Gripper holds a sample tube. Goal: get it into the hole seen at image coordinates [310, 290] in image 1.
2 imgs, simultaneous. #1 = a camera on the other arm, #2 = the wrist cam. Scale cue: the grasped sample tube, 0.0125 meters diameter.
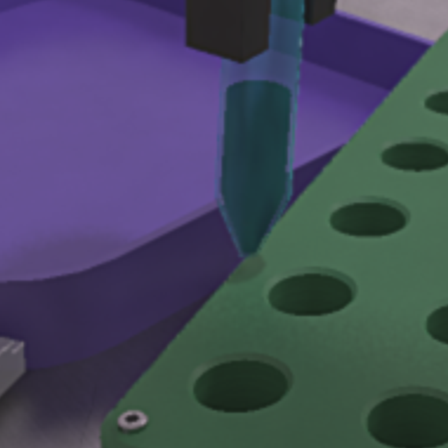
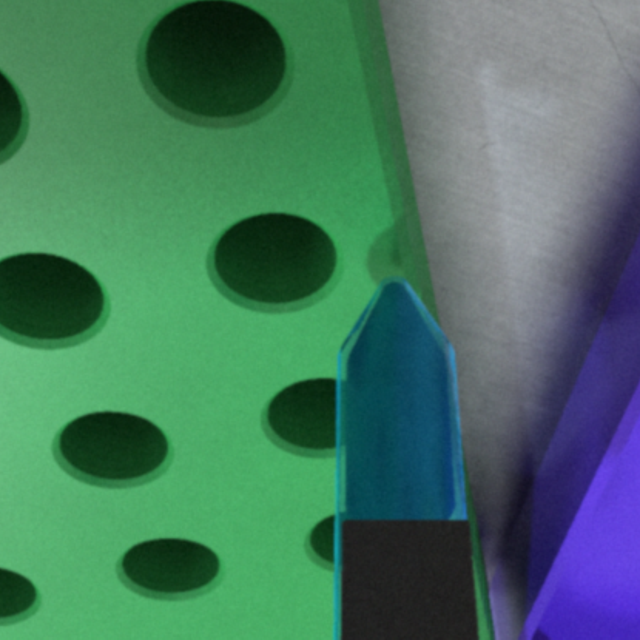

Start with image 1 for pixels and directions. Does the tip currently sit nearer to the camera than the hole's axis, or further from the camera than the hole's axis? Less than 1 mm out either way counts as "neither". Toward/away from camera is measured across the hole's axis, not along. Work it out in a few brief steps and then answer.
Image 1: tip at [248, 253], hole at [310, 290]
Image 2: tip at [394, 285], hole at [275, 264]
Let g be the gap along the axis, d the offset away from image 1's camera, and s the offset to the right in image 1
s ≈ -10.2 mm
In image 1 it looks 6.3 mm out along the axis: 0.86 g + 0.52 d + 0.01 s = 6.3
In image 2 it looks 13.3 mm across the axis (right is positive): 0.58 d - 0.82 s = 13.3
Solving: g = 2.3 mm, d = 8.5 mm
So: Further
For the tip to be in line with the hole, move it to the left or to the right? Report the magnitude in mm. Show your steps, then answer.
Tip at [248, 253], hole at [310, 290]
Gap along the axis ≈ 2.3 mm
Pushed straight in, it lands at [248, 265]
Its miss has a component of 61.8 px to the left
Scale that way ≈ 6.07 px/mm
Offset = 61.8 / 6.07 = 10.2 mm
So: Right, 10.2 mm
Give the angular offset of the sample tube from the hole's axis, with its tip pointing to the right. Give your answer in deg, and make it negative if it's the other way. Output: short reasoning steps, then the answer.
Tip at [248, 253]
30 mm back along its center line: [258, 92]
If it were straight, that would be at [249, 91]
The difference has a component of 9.9 px to the right
At about 6.26 px/mm, that's 9.9 / 6.26 = 1.6 mm
Its back end leans asin(1.6 / 30) = 3° that way, so its tip points to the left
So: -3
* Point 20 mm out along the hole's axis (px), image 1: [312, 182]
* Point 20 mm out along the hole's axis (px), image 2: [276, 398]
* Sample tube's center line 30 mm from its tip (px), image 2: [400, 506]
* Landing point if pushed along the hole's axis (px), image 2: [392, 271]
